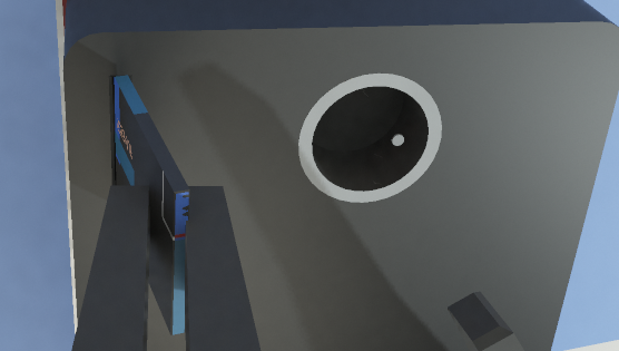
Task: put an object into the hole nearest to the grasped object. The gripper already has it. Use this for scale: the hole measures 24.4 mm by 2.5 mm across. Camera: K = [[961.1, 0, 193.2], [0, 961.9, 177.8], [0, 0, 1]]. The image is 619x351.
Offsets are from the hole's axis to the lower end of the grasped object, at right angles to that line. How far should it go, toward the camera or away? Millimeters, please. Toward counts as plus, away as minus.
-1.5 mm
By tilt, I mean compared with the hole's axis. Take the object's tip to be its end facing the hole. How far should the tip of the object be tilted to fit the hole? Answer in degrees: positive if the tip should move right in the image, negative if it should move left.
+12°
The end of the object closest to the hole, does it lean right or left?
It leans left.
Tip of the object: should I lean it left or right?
Right.
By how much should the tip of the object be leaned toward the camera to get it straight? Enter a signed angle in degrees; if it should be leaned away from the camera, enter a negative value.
-4°
